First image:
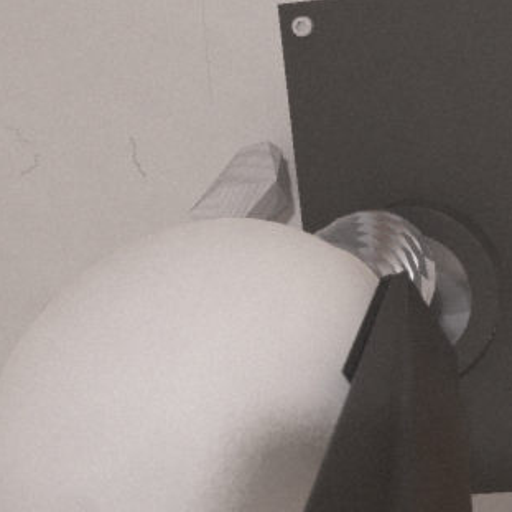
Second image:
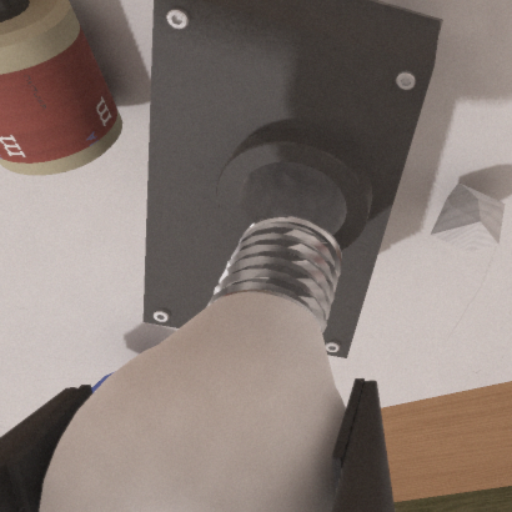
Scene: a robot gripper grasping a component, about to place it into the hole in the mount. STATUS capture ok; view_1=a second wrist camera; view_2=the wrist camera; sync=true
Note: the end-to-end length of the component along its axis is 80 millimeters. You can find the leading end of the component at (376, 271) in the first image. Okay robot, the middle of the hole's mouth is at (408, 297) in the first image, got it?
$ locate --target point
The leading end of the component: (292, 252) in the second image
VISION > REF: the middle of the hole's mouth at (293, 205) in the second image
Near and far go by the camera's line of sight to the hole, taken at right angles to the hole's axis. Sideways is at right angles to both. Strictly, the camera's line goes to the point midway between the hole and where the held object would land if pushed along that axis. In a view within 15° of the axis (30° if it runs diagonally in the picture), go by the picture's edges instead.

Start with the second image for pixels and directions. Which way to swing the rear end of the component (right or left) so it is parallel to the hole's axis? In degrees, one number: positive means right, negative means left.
0

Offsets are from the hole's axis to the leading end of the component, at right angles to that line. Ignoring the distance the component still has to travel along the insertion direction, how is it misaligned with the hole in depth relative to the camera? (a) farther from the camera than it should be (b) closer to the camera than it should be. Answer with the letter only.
a

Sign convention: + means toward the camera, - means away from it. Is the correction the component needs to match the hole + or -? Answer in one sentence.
The correction is +.

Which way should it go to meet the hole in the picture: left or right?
Left

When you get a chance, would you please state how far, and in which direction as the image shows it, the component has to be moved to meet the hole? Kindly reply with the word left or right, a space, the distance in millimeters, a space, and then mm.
left 3.9 mm
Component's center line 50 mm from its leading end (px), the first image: (238, 388)
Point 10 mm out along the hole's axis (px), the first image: (391, 316)
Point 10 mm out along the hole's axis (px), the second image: (282, 231)
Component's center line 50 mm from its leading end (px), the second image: (223, 440)
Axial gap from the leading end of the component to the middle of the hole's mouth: 7.8 mm
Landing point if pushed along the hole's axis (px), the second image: (299, 231)
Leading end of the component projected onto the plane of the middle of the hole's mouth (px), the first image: (390, 259)

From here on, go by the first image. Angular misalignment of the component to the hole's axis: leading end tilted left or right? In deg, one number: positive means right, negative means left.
0
